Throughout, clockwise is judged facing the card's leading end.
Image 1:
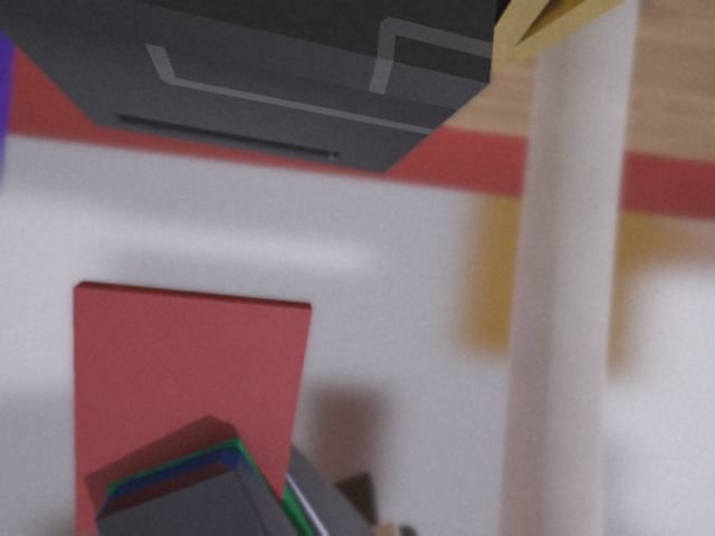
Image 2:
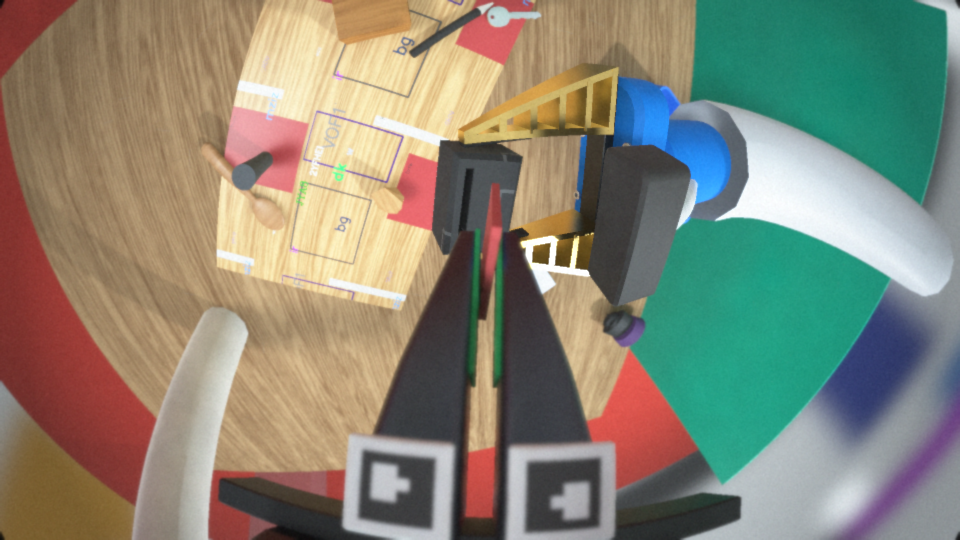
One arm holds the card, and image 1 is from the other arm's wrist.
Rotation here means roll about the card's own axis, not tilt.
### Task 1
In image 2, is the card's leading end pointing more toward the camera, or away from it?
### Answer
Away
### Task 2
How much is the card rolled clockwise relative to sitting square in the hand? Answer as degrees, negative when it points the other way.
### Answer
-6
